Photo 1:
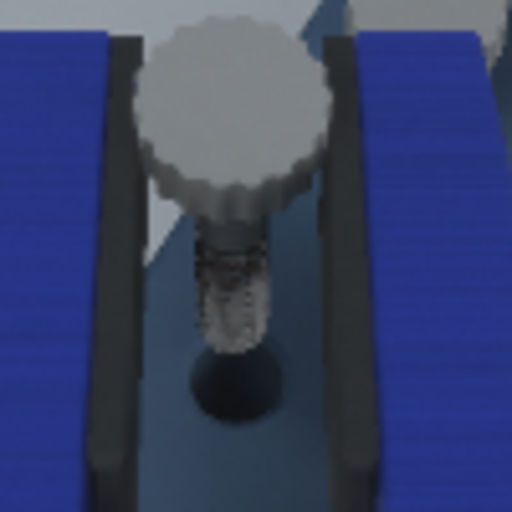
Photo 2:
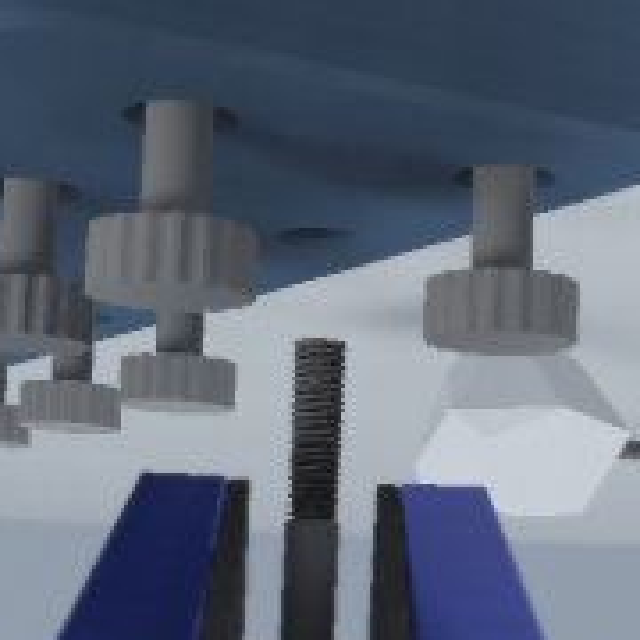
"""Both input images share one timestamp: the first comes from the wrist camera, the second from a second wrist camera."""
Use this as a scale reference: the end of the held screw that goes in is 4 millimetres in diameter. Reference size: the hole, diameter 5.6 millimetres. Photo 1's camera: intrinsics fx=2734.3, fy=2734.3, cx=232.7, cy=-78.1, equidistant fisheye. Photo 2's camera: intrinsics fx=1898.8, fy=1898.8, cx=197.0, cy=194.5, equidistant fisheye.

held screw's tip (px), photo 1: x=232, y=321
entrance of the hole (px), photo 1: x=236, y=376
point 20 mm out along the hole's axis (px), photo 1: x=236, y=225
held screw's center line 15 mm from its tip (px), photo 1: x=231, y=201
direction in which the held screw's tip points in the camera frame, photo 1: [0.00, 0.54, 0.84]
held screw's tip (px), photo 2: x=320, y=342
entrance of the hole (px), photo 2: x=321, y=237
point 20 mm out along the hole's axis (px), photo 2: x=309, y=513
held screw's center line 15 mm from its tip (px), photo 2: x=311, y=550
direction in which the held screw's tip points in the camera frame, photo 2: [0.05, -0.97, 0.23]
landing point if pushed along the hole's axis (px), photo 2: x=324, y=238
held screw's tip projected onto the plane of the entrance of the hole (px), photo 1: x=232, y=375

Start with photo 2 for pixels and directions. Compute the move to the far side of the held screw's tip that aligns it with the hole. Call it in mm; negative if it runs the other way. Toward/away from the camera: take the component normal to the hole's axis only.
-0.1

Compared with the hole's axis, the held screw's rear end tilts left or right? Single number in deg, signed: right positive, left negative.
0.0
